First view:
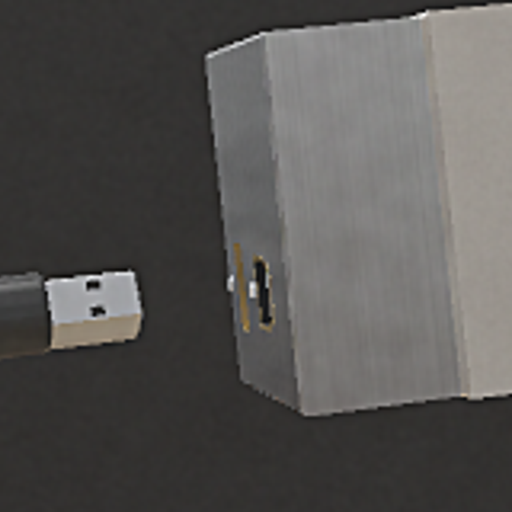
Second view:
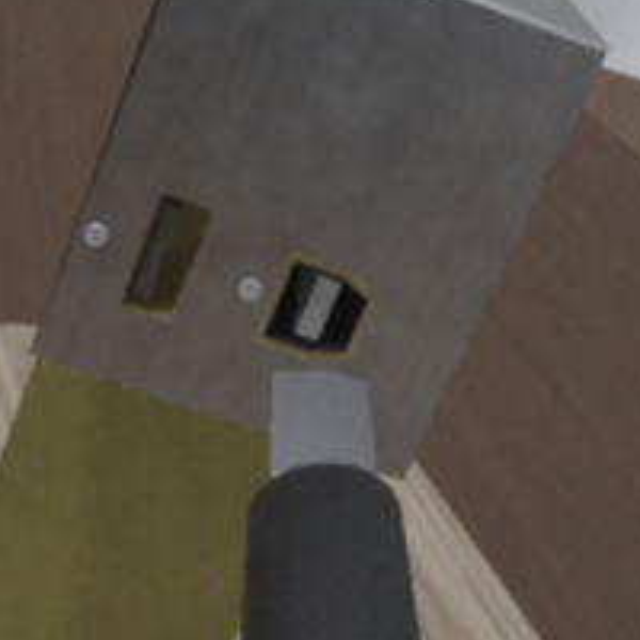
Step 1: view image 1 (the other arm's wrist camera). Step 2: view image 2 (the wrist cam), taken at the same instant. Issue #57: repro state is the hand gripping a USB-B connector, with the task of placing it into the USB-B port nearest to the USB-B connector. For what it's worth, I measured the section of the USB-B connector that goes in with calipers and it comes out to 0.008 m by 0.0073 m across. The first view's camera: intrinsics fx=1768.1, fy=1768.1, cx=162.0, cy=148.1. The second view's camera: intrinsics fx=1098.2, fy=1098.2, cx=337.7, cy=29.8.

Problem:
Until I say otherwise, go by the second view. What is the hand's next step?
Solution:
Swing the USB-B connector's back end 3 degrees to the left, pivoting on its tip. Turn it 21 degrees clockwise, as seen from its back end. Shift the USB-B connector 1 mm further from the camera. Then guide it straight in.
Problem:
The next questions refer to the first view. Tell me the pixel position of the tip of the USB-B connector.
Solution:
[135, 301]
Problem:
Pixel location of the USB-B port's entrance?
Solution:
[264, 293]
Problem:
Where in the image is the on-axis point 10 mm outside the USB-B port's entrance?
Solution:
[190, 302]
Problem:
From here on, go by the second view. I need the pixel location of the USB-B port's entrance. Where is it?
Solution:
[317, 312]
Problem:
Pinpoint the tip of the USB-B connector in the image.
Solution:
[319, 413]
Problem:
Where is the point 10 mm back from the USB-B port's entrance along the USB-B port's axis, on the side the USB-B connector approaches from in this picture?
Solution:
[315, 372]
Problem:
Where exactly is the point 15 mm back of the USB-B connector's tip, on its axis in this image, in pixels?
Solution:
[326, 553]
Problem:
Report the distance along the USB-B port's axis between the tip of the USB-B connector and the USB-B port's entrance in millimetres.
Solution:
17 mm
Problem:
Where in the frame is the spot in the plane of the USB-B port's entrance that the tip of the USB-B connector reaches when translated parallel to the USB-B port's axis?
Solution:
[322, 303]
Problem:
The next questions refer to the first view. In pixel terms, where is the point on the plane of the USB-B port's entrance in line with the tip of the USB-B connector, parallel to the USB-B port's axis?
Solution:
[263, 285]
